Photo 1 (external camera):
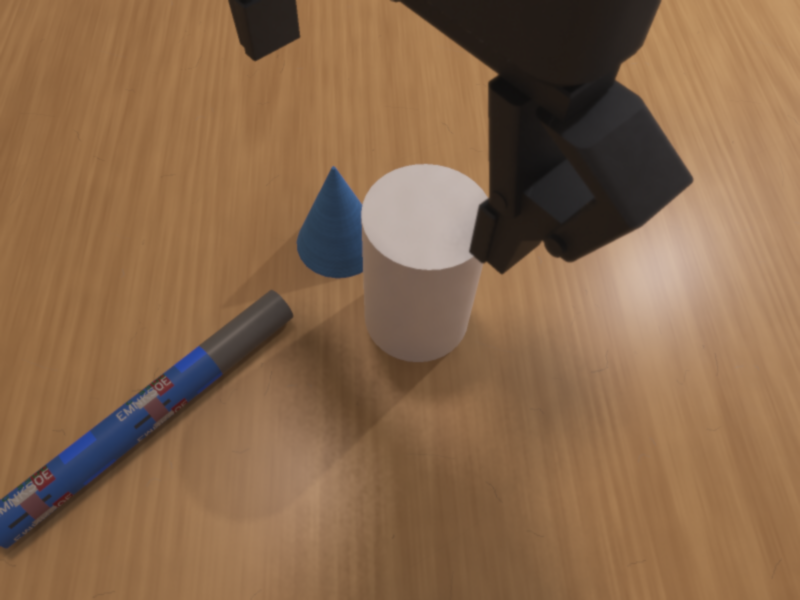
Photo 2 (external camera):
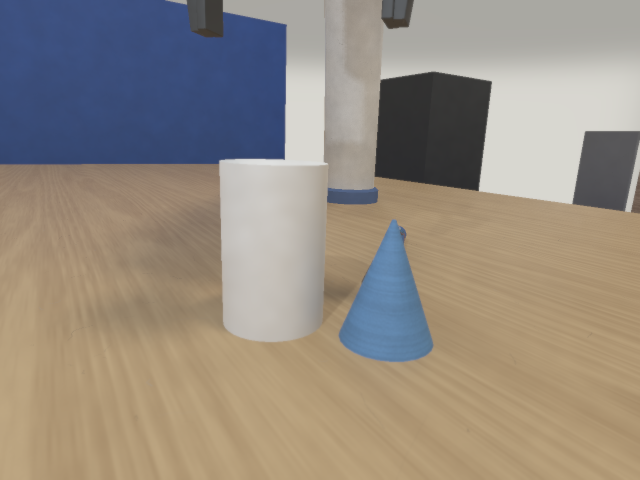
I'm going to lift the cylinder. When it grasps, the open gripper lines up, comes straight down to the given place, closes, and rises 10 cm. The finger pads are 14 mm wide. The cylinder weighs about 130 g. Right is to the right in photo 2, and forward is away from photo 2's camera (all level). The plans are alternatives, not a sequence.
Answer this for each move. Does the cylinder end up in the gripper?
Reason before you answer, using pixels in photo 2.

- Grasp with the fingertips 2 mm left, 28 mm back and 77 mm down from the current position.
Open fingertips: [201, 191] and [376, 205]
Their height above the table: 60 mm
Way in: clear.
The fingers overlap it by 16 mm from their tips.
Width at the pads: 48 mm
Once gripped, the pads press on it head-on.
Weight: about 130 g
Center of mass: [274, 243], 1 mm horizontally from the middle of where it's gripped
The pads can hold that.
Answer: Yes.

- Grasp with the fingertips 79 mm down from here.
Open fingertips: [219, 188] and [373, 199]
Their height above the table: 59 mm
Way in: clear.
The fingers overlap it by 17 mm from their tips.
They only catch its edge, so the first finger pushes it aside.
Answer: No.

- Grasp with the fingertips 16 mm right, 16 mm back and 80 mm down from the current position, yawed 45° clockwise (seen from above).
Open fingertips: [288, 190] and [369, 217]
Their height above the table: 57 mm
Way in: clear.
The fingers overlap it by 19 mm from their tips.
They meet a corner or a slope.
That's too steep for friction to hold.
Answer: No.

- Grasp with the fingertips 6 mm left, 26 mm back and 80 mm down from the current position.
Open fingertips: [194, 194] and [366, 209]
Their height above the table: 58 mm
Way in: clear.
The fingers overlap it by 18 mm from their tips.
Width at the pads: 47 mm
Once gripped, the pads press on it head-on.
Weight: about 130 g
Center of mass: [274, 243], 2 mm horizontally from the middle of where it's gripped
The pads can hold that.
Answer: Yes.

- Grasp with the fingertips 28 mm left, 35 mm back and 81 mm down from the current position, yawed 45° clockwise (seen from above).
Open fingertips: [203, 193] and [251, 224]
Their height above the table: 57 mm
Way in: clear.
The fingers overlap it by 19 mm from their tips.
They meet a corner or a slope.
That's too steep for friction to hold.
Answer: No.

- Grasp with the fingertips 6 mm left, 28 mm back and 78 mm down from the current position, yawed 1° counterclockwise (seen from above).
Open fingertips: [191, 191] and [367, 205]
Their height above the table: 60 mm
Way in: clear.
The fingers overlap it by 16 mm from their tips.
Width at the pads: 47 mm
Once gripped, the pads press on it head-on.
Weight: about 130 g
Center of mass: [274, 243], 1 mm horizontally from the middle of where it's gripped
The pads can hold that.
Answer: Yes.
